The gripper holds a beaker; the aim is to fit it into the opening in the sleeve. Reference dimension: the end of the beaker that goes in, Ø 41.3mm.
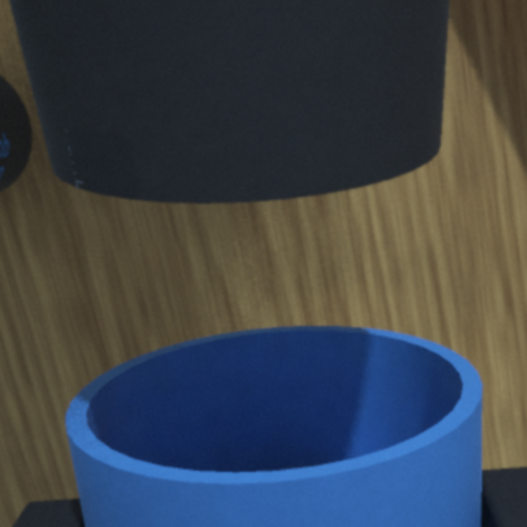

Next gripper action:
Tilt the beaker's tail end 8.0° further from the camera, pivoting on its leading end. Then guide it straight in.
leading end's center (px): (250, 146)
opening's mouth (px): (278, 386)
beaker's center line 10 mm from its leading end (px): (241, 47)
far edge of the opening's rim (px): (272, 332)
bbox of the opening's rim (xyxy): [87, 330, 462, 472]
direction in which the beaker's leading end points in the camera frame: [0.02, 0.87, 0.50]
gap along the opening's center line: 29 mm
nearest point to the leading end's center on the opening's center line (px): (256, 145)
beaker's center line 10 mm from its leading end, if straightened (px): (241, 47)
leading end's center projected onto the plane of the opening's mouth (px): (273, 391)
